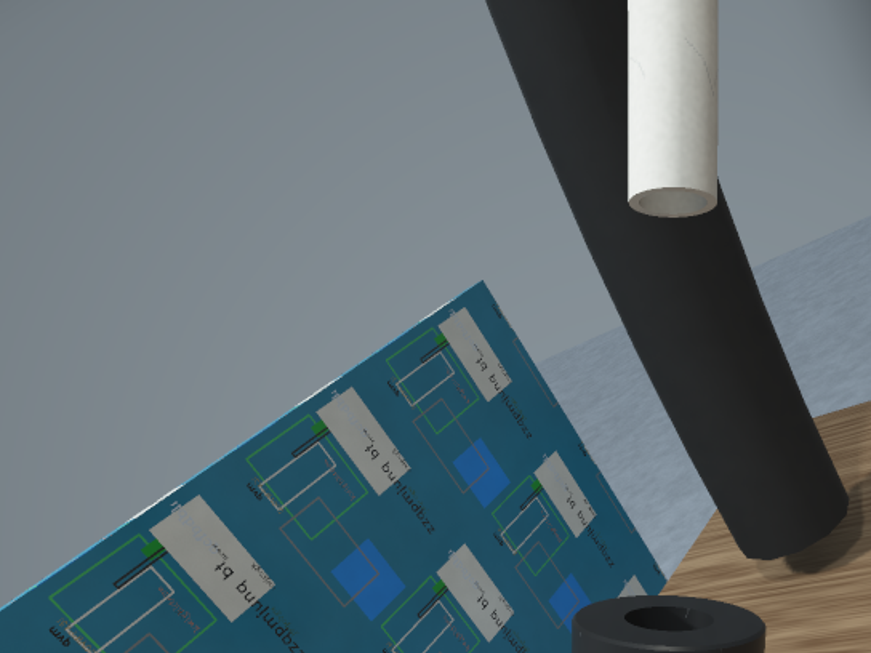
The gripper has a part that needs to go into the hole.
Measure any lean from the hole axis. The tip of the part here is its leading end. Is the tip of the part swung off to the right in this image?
Yes.
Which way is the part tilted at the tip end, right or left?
Right
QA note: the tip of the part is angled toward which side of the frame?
Right
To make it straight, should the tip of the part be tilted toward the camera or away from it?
The tip should be tilted 8.3° away from the camera.
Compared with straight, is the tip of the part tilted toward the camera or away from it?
The tip is tilted 8.3° toward the camera.
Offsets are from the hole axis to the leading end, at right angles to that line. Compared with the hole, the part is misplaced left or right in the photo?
Left
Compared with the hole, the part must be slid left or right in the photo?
Right
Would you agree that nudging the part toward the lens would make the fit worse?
No
